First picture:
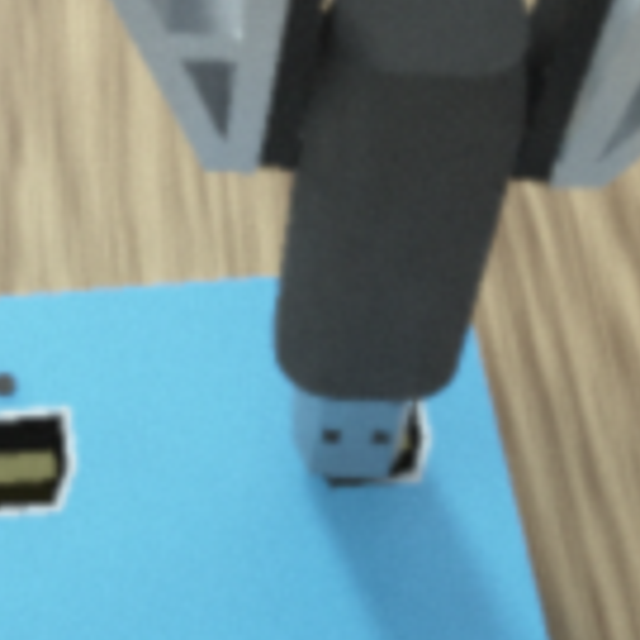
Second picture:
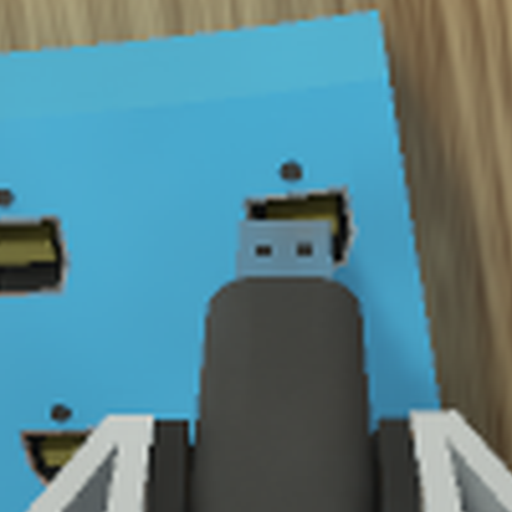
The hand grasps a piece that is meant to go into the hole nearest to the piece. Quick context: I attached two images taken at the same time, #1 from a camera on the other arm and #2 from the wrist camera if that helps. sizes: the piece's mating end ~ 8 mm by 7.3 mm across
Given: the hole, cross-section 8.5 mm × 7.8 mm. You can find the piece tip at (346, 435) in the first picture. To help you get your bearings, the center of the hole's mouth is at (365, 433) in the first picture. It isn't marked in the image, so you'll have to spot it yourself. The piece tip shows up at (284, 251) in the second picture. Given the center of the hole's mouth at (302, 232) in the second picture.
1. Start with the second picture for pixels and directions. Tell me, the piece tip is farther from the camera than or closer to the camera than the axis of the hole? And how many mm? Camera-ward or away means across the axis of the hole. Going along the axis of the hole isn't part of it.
Farther, 1.2 mm
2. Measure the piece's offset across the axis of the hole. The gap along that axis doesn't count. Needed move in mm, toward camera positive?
1.2 mm
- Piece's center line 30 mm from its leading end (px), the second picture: (283, 452)
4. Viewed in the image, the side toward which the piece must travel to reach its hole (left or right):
Right
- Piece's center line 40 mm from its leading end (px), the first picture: (421, 61)
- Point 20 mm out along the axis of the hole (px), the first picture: (400, 272)
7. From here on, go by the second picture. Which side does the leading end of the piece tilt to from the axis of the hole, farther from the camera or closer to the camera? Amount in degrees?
0°
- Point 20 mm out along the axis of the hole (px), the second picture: (304, 353)
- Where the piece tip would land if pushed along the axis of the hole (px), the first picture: (344, 446)
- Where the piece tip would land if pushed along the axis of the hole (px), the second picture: (284, 243)
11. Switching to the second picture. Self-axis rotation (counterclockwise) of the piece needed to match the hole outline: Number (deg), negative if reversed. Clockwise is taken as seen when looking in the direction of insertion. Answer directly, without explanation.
8
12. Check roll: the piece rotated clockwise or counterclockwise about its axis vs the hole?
Clockwise
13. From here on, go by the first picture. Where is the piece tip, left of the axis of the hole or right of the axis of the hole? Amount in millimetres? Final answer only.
Left, 1.3 mm
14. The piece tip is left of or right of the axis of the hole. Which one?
Left
